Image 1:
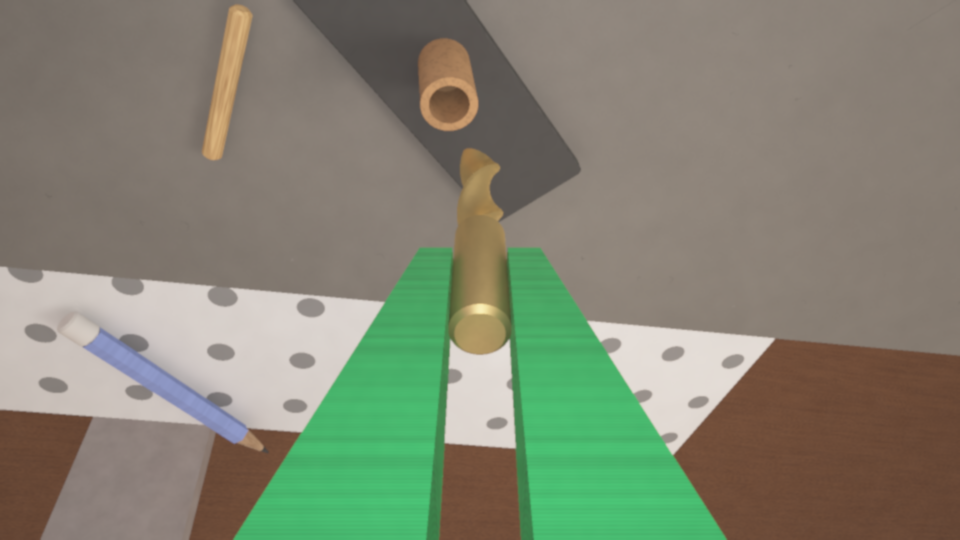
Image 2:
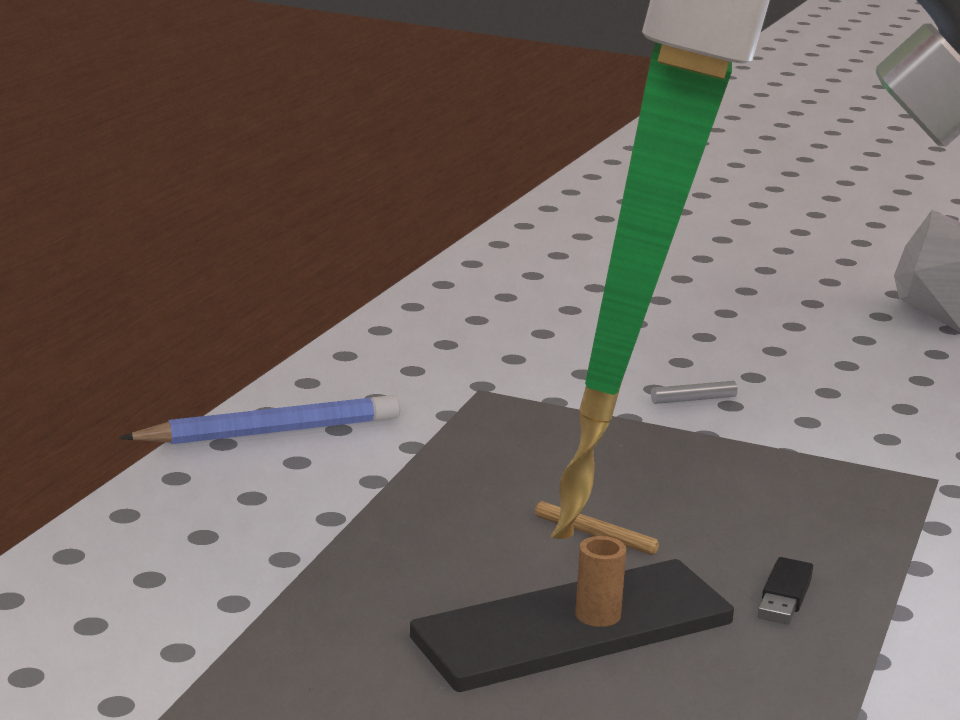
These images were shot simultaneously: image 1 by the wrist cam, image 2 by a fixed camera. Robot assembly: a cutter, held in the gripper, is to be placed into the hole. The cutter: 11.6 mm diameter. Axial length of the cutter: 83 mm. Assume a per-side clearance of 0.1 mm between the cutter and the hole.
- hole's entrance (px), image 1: (449, 104)
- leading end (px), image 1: (479, 160)
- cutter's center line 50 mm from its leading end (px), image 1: (479, 243)
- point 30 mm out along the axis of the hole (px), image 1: (456, 160)
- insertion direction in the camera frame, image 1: [-0.10, -0.67, 0.74]
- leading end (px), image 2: (562, 534)
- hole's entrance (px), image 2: (603, 547)
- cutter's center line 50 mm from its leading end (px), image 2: (597, 405)
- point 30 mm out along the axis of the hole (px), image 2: (608, 472)
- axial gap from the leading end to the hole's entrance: 8.0 mm
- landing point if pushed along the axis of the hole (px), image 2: (561, 554)
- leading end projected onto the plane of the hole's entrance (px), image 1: (477, 146)
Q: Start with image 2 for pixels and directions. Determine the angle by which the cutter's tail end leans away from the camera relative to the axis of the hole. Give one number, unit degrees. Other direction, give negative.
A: 5
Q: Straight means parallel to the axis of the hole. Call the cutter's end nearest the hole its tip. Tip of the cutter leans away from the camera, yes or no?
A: No
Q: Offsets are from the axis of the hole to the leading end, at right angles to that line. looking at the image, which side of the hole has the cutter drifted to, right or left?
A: left
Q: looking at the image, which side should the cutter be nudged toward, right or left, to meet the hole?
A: right
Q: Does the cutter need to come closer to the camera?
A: No.
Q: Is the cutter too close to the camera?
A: Yes.
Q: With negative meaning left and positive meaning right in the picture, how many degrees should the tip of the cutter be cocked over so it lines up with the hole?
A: 11°
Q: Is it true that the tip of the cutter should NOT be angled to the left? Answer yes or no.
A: yes
